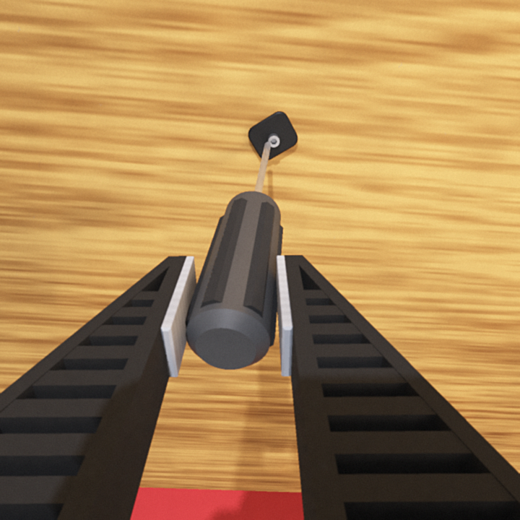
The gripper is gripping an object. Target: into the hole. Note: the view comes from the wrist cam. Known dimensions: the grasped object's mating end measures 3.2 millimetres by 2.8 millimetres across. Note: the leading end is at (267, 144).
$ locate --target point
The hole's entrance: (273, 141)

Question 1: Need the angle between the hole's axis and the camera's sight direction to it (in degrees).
15
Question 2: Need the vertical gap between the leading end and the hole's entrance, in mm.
4.2
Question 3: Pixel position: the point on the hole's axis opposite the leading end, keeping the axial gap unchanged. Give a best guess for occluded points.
(274, 143)
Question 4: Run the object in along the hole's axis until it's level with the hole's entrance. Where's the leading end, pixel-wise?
(267, 142)
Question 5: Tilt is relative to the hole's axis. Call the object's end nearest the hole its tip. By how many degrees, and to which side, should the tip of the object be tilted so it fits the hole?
6° to the left
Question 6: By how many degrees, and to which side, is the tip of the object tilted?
6° to the right
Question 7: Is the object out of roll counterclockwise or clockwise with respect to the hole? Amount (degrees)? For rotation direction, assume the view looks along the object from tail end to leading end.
Unclear from this view: probably between 47 degrees clockwise and 8 degrees clockwise. A closer look or another angle would help.
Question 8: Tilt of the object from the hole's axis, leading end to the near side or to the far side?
Near side
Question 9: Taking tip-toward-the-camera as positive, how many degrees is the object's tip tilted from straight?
3 degrees
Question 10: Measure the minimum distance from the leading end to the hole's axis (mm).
3.3
